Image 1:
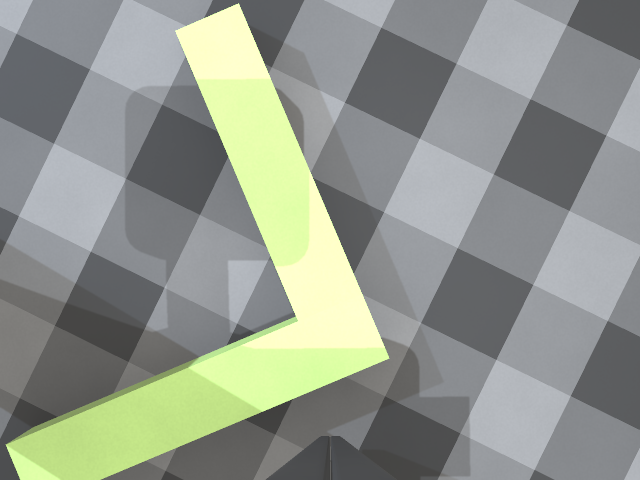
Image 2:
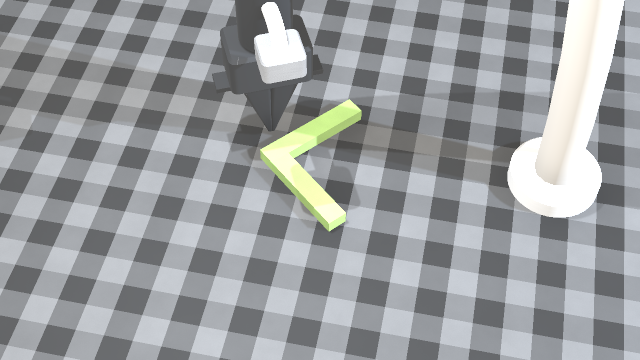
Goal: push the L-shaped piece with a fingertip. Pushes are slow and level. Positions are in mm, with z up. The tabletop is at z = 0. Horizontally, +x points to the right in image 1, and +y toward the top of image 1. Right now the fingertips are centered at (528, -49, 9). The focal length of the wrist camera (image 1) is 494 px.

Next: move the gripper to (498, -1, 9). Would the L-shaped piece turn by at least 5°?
No.
